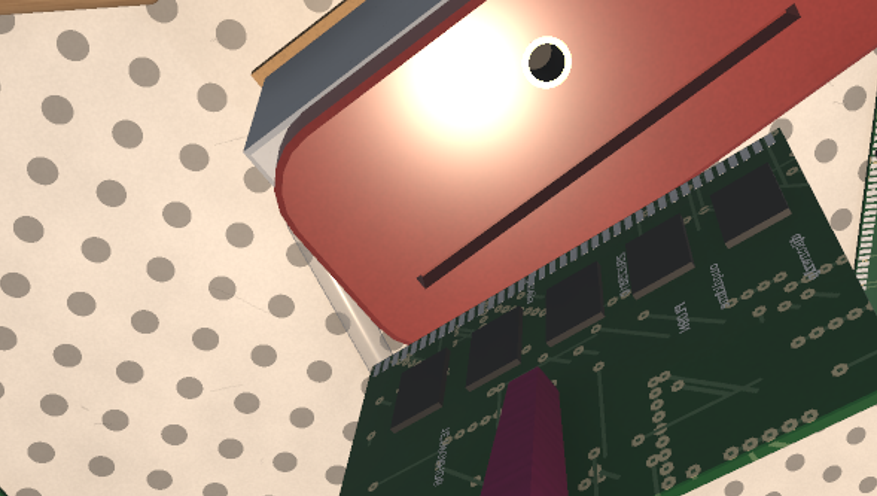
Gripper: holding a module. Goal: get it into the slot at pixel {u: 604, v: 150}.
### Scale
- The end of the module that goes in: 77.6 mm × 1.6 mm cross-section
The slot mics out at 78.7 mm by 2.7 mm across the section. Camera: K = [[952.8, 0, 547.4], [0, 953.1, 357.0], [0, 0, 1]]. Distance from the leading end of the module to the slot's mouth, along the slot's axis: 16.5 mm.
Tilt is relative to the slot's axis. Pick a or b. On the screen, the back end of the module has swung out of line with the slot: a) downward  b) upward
a

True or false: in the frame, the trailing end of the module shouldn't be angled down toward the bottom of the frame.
True

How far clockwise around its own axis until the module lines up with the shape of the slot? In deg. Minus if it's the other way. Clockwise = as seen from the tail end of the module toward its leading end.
0.9

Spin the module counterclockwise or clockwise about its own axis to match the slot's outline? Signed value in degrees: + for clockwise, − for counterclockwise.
0.9

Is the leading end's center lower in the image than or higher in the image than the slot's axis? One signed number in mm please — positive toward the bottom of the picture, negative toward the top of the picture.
13

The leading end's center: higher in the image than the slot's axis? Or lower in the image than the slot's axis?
Lower

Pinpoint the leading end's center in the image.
(561, 259)

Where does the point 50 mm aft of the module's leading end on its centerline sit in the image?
(566, 471)

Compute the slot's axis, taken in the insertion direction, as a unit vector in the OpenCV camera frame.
[-0.20, -0.45, 0.87]

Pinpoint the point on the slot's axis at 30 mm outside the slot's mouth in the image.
(656, 204)

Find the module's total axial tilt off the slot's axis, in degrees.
14.1°
